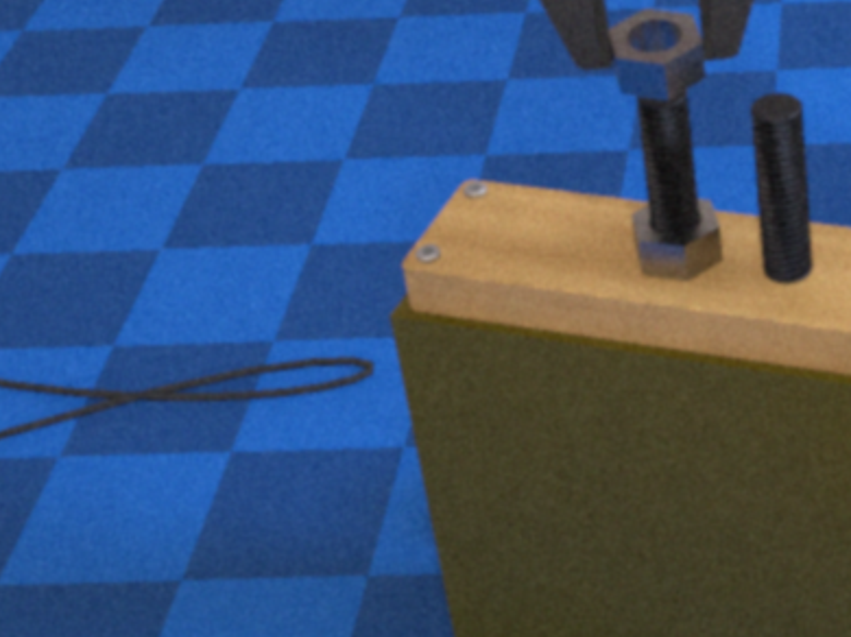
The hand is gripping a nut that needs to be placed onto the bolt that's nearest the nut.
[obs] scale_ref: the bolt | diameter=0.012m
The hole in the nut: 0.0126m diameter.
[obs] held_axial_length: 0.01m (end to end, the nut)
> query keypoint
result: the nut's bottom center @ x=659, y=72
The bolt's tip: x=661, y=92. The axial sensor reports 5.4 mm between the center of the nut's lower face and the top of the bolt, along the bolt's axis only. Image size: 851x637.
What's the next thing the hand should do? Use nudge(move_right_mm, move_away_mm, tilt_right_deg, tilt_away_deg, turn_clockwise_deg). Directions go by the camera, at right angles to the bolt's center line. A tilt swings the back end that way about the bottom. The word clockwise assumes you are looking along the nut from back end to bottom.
nudge(0.1, 0.1, 0, 6, 0)
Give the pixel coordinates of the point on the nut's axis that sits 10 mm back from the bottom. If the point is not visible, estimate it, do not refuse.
x=655, y=36
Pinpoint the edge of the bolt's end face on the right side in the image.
x=687, y=90
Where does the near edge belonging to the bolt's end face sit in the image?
x=663, y=106
